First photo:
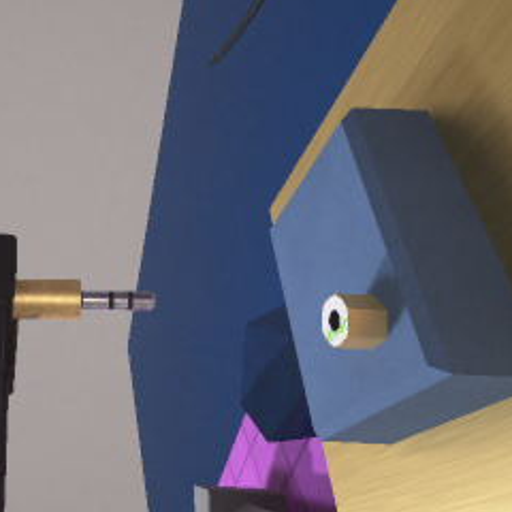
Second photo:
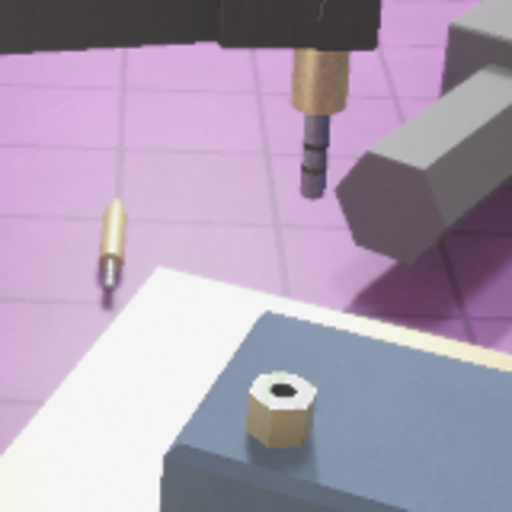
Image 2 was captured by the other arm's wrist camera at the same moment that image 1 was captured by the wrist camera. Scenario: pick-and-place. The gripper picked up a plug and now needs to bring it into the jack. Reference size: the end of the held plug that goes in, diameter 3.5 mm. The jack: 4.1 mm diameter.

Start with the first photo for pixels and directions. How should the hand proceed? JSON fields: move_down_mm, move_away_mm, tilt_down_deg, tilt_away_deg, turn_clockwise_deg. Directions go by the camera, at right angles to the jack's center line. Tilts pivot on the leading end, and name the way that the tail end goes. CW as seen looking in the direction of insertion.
{"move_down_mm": 2.2, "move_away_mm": 0.5, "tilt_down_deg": -1, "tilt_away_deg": 1, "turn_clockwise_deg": 0}
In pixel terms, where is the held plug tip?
(153, 301)
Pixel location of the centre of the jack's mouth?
(334, 320)
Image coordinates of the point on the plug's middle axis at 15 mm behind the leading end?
(74, 299)
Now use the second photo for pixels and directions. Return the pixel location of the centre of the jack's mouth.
(283, 391)
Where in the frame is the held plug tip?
(312, 196)
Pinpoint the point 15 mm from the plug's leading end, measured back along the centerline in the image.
(319, 97)
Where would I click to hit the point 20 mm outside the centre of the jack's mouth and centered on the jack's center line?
(294, 276)
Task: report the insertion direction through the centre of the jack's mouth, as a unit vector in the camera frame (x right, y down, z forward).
[-0.01, 0.88, 0.48]
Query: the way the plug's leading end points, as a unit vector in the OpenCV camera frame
[0.02, 0.88, 0.47]
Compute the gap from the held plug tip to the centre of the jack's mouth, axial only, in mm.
34
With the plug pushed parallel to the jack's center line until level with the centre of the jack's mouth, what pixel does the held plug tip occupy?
(291, 399)
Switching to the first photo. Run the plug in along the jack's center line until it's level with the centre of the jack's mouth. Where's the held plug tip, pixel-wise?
(335, 308)
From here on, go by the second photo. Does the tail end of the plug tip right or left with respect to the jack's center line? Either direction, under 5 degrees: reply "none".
none
